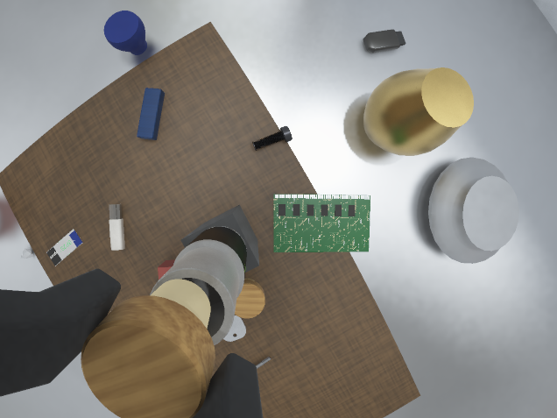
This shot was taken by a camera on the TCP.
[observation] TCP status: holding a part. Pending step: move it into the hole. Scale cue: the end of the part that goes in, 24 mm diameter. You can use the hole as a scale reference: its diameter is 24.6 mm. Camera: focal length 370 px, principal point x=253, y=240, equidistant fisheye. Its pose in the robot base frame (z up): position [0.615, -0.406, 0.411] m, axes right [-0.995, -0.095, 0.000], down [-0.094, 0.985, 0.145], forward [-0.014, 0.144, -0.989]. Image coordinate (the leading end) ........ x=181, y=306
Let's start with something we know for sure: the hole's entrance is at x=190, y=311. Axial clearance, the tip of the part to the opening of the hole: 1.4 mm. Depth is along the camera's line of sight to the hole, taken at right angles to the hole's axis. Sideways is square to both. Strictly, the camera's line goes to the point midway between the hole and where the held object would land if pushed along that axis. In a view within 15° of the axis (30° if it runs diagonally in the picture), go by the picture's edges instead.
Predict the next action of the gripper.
Swing the part's rear end 7° toward the viewer, pivoting on its leading end. Move the part 0.4 cm to the right. Then guide it straight in.

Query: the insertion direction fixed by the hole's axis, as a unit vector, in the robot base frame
[0.00, 0.00, -1.00]

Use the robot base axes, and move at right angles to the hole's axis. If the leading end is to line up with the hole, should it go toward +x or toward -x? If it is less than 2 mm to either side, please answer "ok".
-x

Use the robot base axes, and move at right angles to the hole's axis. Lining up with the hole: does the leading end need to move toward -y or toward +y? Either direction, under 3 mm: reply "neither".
neither

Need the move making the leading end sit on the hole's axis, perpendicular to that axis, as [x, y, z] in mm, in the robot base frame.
[-3.1, 1.7, 0.0]
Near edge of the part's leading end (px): x=194, y=283
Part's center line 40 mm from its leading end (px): x=145, y=370
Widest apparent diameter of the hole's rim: 69 px
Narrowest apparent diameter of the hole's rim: 63 px
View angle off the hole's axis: 22°
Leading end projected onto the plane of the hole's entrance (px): x=182, y=305
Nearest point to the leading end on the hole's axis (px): x=189, y=312
